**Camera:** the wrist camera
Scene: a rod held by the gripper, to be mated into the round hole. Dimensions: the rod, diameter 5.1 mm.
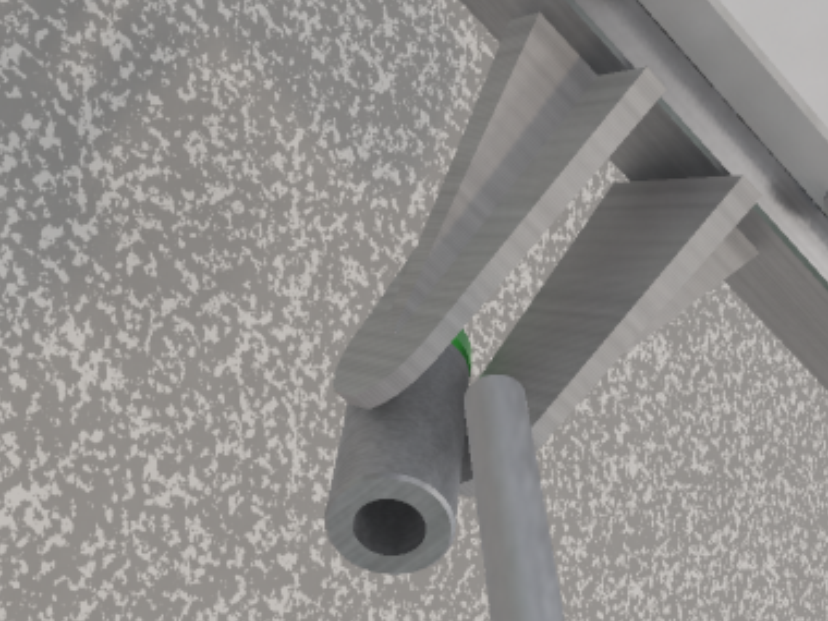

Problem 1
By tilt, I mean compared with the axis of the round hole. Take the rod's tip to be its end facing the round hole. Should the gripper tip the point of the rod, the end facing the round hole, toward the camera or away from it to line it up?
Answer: Away from it

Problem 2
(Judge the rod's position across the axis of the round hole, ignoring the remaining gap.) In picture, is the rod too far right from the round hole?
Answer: Yes

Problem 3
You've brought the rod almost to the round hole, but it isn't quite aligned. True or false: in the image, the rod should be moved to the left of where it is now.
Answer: True

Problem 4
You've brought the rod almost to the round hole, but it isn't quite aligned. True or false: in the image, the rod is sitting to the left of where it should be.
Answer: False

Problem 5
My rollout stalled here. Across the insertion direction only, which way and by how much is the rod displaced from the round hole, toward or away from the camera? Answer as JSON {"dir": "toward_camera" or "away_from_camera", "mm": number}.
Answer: {"dir": "toward_camera", "mm": 24.2}

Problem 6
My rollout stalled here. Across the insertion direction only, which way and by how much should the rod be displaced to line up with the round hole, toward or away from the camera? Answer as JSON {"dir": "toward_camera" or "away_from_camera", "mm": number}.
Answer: {"dir": "away_from_camera", "mm": 24.2}

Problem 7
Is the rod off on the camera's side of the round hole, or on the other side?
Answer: the camera's side

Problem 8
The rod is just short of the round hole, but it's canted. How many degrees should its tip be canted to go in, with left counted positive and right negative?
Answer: -8°

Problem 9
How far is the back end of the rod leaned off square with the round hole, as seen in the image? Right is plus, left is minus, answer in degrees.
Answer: 8°

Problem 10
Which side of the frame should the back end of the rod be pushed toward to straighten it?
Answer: Left
